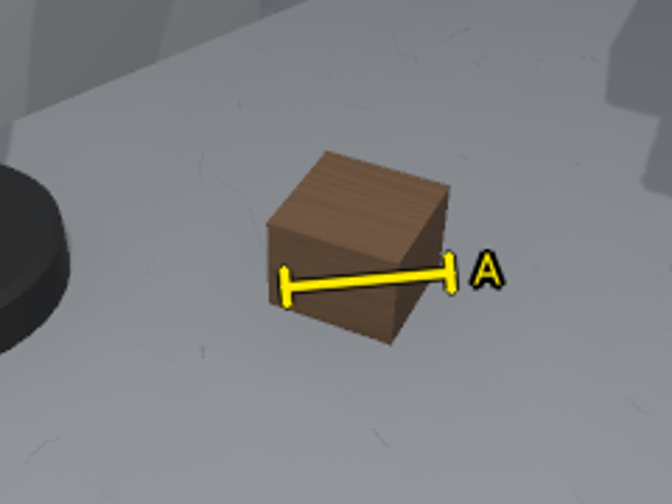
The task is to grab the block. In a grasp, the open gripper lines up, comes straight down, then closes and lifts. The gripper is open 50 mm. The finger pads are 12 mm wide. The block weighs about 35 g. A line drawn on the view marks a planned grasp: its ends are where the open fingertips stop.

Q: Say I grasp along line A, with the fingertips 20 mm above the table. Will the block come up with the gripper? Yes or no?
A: No
